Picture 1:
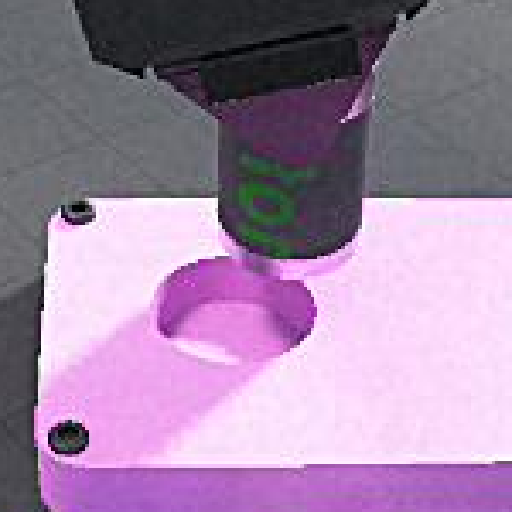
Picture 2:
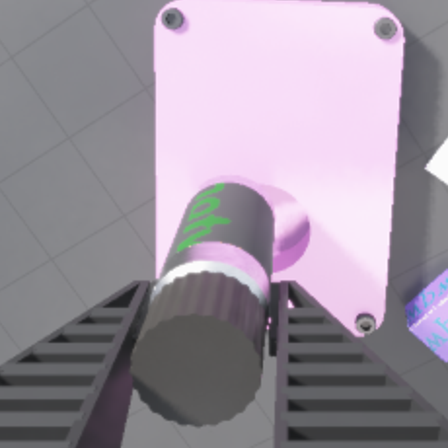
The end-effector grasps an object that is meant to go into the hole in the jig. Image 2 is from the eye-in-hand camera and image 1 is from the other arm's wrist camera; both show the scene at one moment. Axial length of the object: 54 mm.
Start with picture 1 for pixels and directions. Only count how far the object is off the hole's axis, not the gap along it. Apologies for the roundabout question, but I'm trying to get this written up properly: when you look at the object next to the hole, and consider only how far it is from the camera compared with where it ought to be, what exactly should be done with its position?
Move it closer to the camera
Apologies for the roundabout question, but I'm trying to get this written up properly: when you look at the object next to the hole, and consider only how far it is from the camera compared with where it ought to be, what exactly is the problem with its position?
It's too far from the camera
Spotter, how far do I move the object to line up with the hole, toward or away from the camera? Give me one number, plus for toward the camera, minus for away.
+9.0 mm
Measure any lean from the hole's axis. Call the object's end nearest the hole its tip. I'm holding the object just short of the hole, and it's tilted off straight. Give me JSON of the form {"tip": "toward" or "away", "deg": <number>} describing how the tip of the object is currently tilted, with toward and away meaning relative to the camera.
{"tip": "away", "deg": 5}
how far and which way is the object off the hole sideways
8.8 mm right
